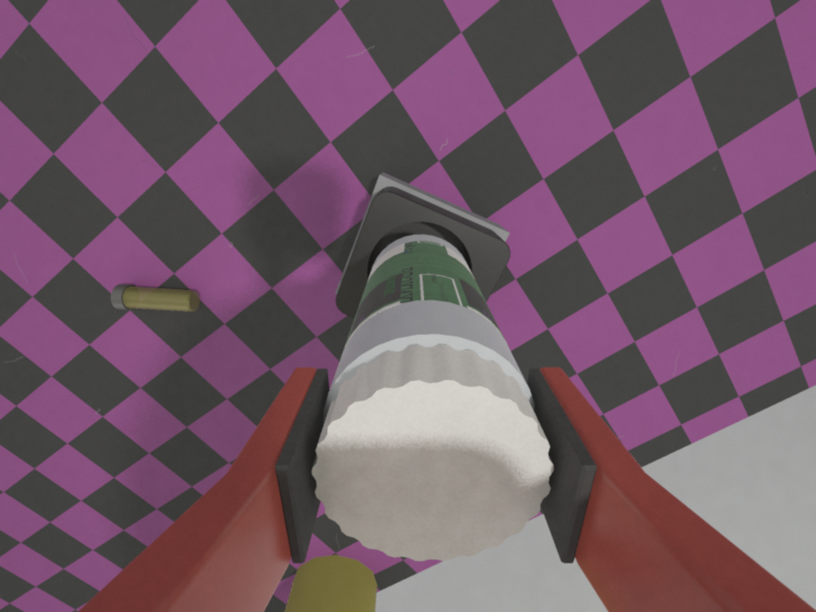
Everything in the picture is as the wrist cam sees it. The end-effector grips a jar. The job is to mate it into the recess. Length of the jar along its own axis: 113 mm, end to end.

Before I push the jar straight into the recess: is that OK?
Yes. It's lined up and straight, so guide it straight in.

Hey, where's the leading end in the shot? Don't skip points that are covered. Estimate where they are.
(420, 283)

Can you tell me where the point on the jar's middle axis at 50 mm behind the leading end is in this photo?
(423, 330)

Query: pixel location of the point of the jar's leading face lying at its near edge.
(417, 238)

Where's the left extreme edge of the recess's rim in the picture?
(367, 278)

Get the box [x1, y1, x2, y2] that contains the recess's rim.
[367, 221, 472, 322]

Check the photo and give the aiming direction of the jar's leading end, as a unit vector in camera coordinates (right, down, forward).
[0.00, -0.38, 0.93]

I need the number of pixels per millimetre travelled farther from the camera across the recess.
2.0

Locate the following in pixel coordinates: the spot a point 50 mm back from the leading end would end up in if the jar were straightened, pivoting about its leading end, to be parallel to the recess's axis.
(423, 330)

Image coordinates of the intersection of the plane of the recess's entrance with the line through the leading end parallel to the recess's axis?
(419, 276)
